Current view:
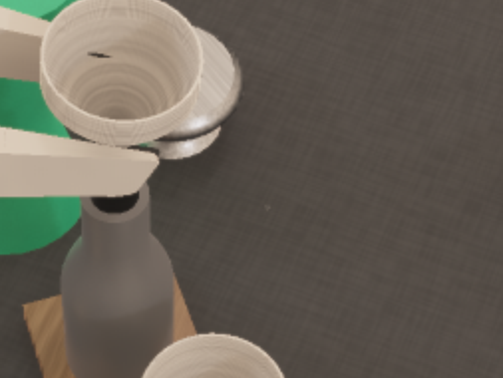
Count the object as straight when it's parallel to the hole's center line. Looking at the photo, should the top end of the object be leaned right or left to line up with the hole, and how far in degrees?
Left, 4°
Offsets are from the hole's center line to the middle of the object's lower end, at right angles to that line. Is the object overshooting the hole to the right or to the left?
left
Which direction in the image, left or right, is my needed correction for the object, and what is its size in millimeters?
Right, 1.0 mm
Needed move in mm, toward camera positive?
3.2 mm
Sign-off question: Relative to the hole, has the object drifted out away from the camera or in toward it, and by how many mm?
Out away from the camera, 3.2 mm
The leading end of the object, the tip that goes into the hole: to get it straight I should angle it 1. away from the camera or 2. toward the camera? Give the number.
2
